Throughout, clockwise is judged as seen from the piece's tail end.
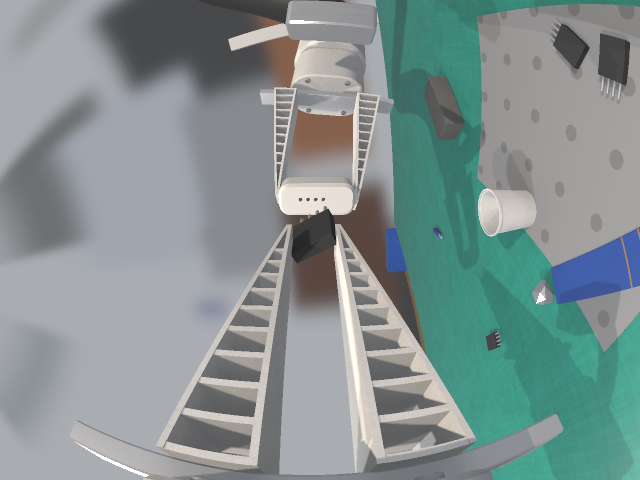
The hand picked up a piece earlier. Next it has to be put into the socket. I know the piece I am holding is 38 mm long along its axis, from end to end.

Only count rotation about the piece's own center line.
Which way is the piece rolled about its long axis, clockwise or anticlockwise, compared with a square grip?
anticlockwise
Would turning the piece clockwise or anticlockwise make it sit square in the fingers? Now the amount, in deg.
clockwise, 30°
